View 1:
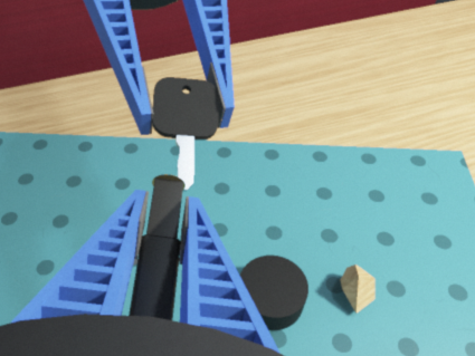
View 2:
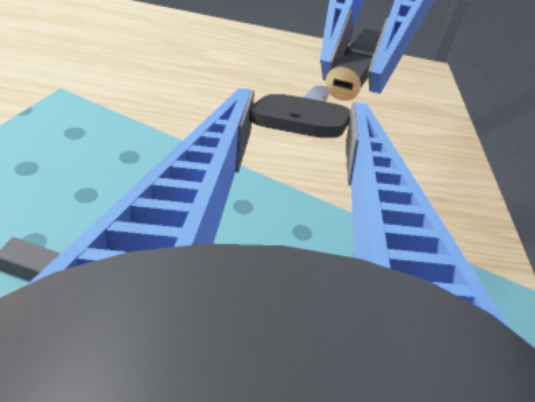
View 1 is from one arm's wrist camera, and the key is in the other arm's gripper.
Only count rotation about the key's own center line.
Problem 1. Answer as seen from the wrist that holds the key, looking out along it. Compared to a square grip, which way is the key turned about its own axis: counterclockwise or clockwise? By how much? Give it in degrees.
clockwise, 1°
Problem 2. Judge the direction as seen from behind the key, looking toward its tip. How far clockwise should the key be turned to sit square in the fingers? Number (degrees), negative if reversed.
-1
